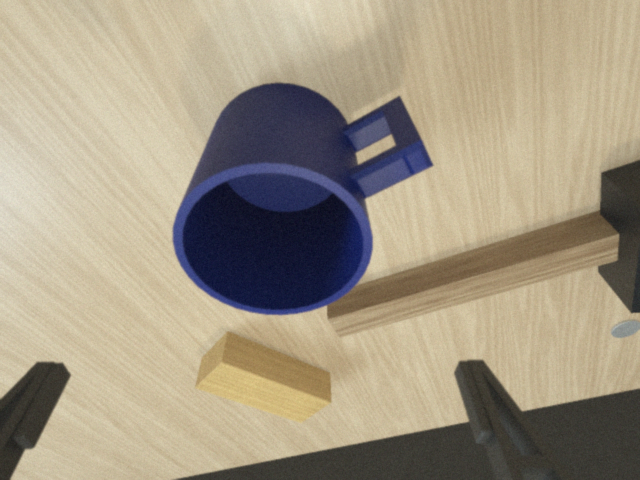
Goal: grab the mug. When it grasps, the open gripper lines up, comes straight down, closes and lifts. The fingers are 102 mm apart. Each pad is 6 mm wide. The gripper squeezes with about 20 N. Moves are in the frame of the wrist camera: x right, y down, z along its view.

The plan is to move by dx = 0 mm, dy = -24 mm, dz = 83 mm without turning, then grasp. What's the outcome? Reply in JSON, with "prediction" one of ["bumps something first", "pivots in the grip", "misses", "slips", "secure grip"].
{"prediction": "slips"}
